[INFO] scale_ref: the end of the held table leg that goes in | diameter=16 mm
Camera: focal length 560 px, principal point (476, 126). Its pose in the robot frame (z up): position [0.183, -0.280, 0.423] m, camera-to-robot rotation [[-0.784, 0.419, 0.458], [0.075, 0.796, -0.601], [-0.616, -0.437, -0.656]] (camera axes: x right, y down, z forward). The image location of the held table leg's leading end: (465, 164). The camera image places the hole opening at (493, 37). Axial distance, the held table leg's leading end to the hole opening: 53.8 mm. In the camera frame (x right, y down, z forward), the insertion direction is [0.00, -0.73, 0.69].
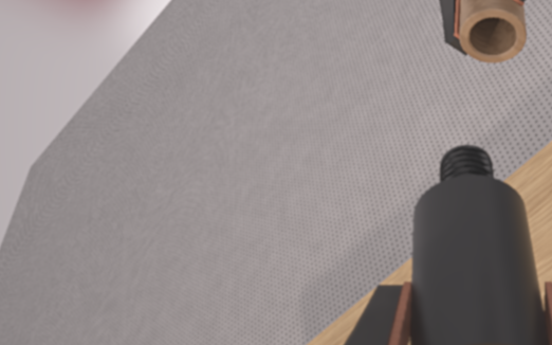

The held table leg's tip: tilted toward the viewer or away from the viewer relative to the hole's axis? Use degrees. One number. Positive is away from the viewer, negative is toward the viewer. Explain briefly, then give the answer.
Tip at (465, 164)
50 mm back along its center line: (476, 308)
If it were straight, that would be at (462, 329)
The difference has a component of 16.8 px toward the viewer
At about 1.91 px/mm, that's 16.8 / 1.91 = 8.8 mm
Its rear end leans asin(8.8 / 50) = 10° that way, so its tip points away from the viewer
So: 10
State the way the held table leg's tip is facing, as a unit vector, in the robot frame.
[0.17, -0.96, -0.23]
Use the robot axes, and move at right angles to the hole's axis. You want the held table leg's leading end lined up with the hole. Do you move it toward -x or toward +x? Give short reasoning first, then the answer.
Move to the right ≈ 8.8 mm, along [-0.79, 0.08, -0.61]
Move away from the viewer ≈ -5.0 mm, along [0.62, 0.11, -0.78]
x: 8.8 × -0.79 + -5.0 × 0.62 = -10.1 mm
So: -x
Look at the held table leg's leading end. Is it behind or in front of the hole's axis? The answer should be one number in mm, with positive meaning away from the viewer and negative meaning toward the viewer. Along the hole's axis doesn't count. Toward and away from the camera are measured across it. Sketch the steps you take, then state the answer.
Tip at (465, 164), hole at (493, 37)
Gap along the axis ≈ 53.8 mm
Pushed straight in, it lands at (468, 48)
Its miss has a component of 11.0 px away from the viewer
Scale that way ≈ 2.22 px/mm
Offset = 11.0 / 2.22 = 5.0 mm
So: 5.0
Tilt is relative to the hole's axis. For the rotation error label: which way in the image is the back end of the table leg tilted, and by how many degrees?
Right, 4°
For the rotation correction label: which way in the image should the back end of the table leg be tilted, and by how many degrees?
Left, 4°
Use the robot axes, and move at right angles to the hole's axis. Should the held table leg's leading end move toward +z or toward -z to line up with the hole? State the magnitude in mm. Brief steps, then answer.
Move to the right ≈ 8.8 mm, along [-0.79, 0.08, -0.61]
Move away from the viewer ≈ -5.0 mm, along [0.62, 0.11, -0.78]
z: 8.8 × -0.61 + -5.0 × -0.78 = -1.5 mm
So: -z, 1.5 mm
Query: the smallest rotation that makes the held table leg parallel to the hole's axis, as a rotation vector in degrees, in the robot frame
[-6, 1, -9]
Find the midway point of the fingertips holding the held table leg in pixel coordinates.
(478, 300)
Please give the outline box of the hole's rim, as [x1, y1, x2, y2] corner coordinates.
[469, 18, 516, 56]
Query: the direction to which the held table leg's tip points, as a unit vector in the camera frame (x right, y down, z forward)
[-0.06, -0.59, 0.80]
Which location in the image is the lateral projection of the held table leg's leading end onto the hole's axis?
(496, 153)
